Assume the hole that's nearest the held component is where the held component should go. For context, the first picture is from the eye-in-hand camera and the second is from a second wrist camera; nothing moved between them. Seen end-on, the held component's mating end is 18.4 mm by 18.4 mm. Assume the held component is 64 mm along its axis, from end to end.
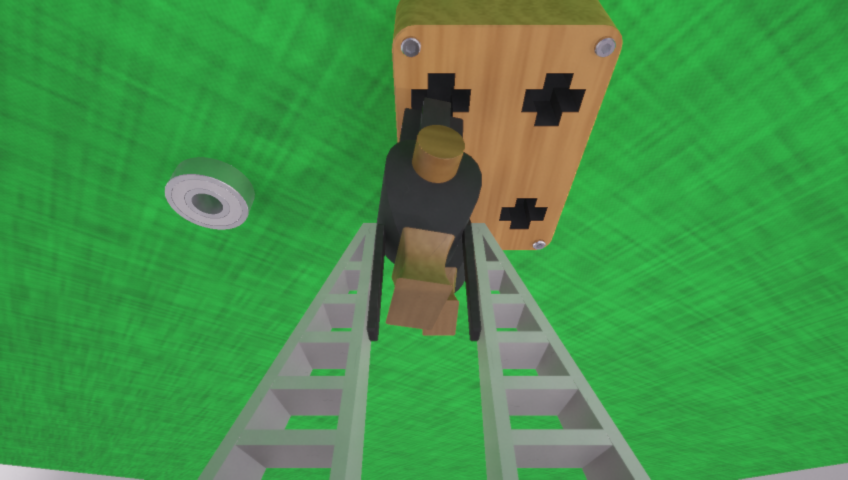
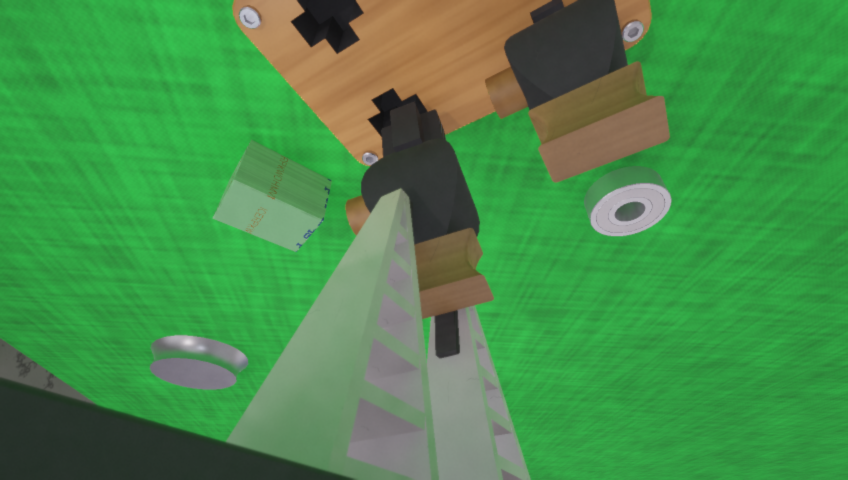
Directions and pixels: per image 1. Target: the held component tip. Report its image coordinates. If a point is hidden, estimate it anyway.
(431, 122)
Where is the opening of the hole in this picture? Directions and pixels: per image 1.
(440, 101)
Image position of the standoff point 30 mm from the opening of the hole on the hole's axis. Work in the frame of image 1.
(443, 162)
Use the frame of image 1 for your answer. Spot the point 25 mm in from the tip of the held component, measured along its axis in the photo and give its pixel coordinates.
(426, 181)
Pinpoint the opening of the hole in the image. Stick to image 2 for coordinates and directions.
(398, 116)
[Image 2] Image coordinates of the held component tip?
(412, 128)
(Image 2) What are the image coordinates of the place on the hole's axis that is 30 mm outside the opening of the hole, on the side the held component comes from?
(393, 177)
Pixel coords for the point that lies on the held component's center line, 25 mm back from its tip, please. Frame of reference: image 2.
(420, 181)
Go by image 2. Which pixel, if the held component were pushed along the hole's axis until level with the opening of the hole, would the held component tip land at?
(412, 117)
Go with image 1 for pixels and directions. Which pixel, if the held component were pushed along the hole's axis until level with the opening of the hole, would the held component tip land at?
(431, 112)
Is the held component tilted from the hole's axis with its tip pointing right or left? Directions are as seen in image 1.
Right
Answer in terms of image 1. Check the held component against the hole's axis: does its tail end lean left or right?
Left
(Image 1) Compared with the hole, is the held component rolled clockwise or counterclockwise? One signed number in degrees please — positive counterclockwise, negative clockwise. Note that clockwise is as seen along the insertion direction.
-10
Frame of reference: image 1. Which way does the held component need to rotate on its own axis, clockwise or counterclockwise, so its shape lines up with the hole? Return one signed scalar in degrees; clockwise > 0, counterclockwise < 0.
-10
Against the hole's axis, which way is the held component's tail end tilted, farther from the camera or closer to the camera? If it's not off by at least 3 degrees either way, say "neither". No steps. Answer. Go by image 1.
Farther
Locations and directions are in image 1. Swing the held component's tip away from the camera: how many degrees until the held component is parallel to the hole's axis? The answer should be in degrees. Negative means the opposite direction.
5
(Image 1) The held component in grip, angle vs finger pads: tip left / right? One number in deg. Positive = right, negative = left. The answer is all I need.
4
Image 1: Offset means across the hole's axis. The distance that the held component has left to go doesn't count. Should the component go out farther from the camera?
No
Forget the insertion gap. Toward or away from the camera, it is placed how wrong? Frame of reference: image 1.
Too far away from the camera
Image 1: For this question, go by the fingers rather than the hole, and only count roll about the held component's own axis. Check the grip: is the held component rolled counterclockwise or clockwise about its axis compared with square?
Clockwise
